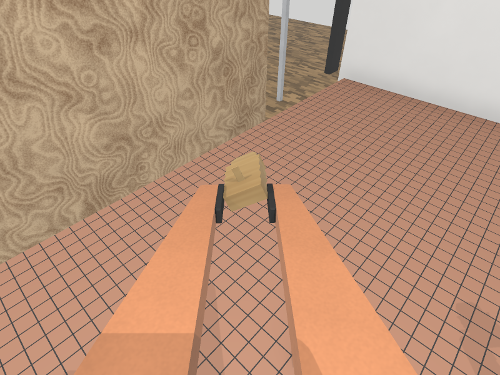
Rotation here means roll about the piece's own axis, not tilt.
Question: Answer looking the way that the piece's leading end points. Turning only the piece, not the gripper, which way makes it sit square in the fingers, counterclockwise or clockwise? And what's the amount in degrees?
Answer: 24° clockwise

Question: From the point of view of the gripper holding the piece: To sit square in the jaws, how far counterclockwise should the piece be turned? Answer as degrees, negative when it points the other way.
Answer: -24
